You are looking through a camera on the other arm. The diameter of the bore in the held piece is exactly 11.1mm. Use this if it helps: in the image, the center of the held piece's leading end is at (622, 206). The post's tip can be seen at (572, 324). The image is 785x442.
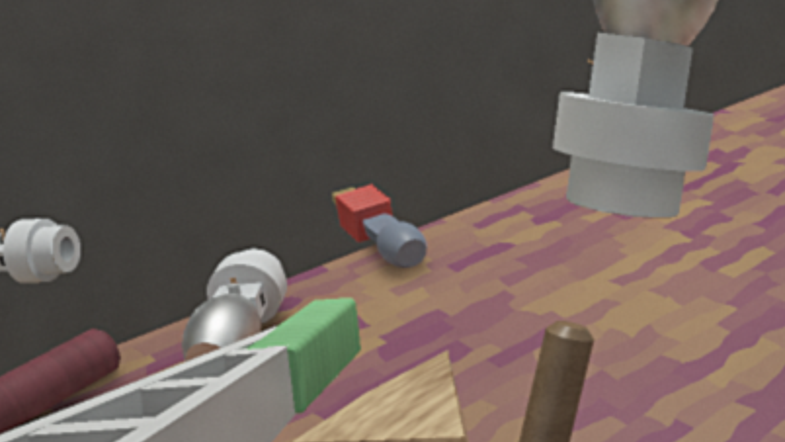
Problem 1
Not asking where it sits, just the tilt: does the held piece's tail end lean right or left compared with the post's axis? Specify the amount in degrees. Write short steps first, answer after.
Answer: Leading end at (622, 206)
30 mm back along its center line: (645, 43)
If it were straight, that would be at (660, 48)
The difference has a component of 15.0 px left
At about 5.47 px/mm, that's 15.0 / 5.47 = 2.7 mm
Its tail end leans asin(2.7 / 30) = 5° that way, so its leading end points right
=> 5° left

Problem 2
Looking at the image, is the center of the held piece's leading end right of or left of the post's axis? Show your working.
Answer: Leading end at (622, 206), post at (572, 324)
Gap along the axis ≈ 26.1 mm
Pushed straight on, it lands at (589, 342)
Its miss has a component of 21.1 px right
Scale that way ≈ 5.14 px/mm
Offset = 21.1 / 5.14 = 4.1 mm
=> right

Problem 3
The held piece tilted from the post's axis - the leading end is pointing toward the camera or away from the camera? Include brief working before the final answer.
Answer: If it were straight, the held piece would be seen about 88° from end-on
It's seen about 81° from end-on
Its tail end leans 88 - 81 = 7° toward the camera, so its leading end points away from the camera
=> away
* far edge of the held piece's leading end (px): (622, 198)
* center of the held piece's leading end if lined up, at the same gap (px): (602, 199)
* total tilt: 8°
